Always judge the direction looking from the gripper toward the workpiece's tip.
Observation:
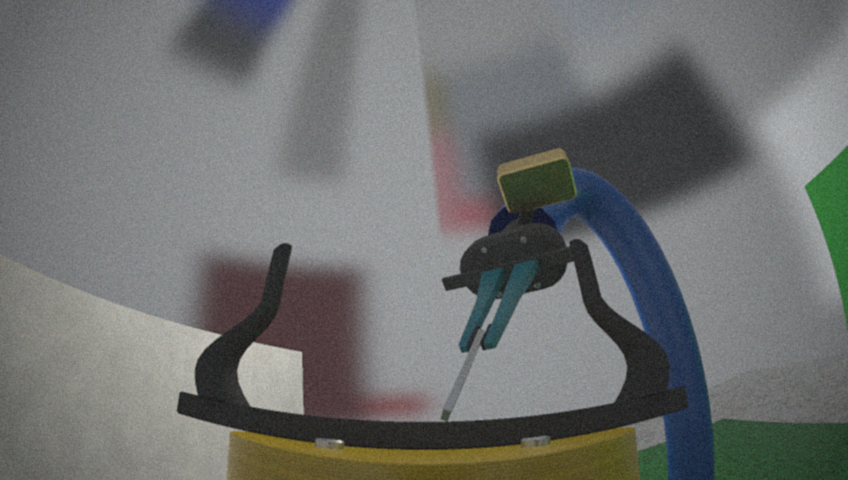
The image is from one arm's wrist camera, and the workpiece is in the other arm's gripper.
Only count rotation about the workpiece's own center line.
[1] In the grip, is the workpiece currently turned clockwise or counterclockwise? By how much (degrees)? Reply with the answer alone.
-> 31° counterclockwise

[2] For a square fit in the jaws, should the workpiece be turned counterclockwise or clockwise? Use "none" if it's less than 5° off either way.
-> clockwise
